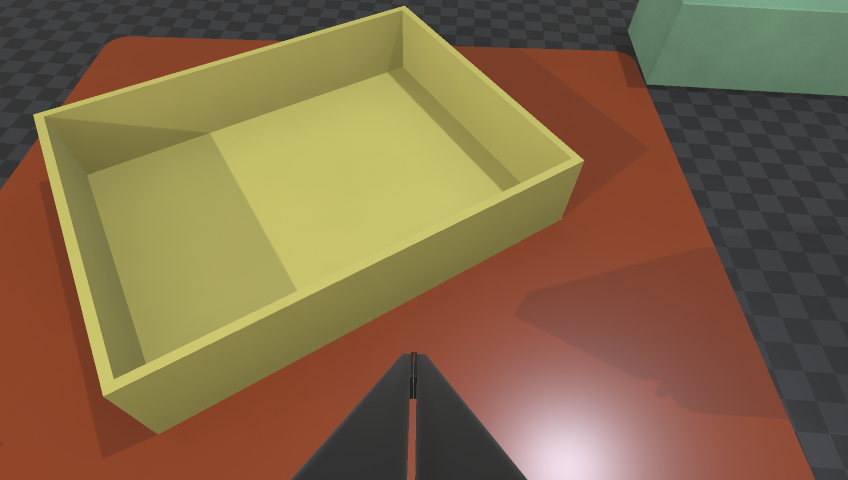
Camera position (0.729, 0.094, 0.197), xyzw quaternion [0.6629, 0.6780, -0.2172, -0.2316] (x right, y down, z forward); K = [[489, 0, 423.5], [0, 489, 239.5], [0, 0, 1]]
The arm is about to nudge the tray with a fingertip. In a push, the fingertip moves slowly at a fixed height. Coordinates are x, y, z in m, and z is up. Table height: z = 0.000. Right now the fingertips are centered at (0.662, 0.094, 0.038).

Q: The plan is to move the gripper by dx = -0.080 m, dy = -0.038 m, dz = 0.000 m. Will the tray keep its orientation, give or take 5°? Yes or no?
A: Yes

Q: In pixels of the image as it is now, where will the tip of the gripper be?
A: (332, 187)
